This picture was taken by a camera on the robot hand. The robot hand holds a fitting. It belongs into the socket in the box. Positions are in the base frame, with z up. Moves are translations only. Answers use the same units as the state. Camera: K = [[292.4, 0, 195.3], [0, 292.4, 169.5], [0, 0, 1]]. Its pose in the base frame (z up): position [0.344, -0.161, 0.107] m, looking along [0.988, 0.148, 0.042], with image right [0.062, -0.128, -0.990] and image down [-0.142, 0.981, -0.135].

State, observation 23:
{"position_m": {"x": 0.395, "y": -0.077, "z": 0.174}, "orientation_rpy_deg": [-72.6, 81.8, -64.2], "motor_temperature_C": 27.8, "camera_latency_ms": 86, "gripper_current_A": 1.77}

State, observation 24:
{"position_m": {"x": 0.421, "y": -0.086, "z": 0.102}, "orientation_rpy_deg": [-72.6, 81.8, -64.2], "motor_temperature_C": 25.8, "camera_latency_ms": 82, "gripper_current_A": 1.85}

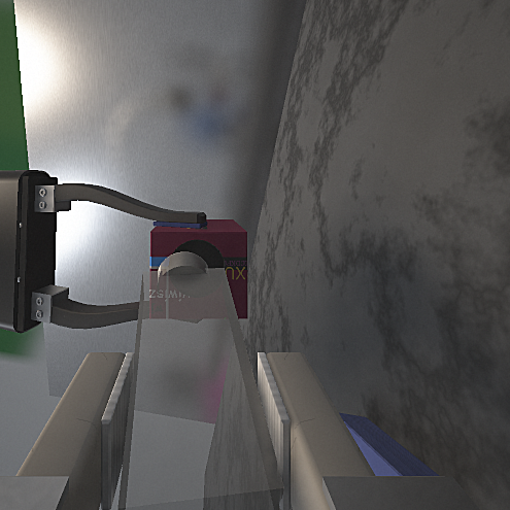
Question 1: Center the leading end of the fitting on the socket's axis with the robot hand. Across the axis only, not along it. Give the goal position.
{"x": 0.421, "y": -0.087, "z": 0.096}
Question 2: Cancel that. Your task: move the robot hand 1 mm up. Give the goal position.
{"x": 0.421, "y": -0.086, "z": 0.103}
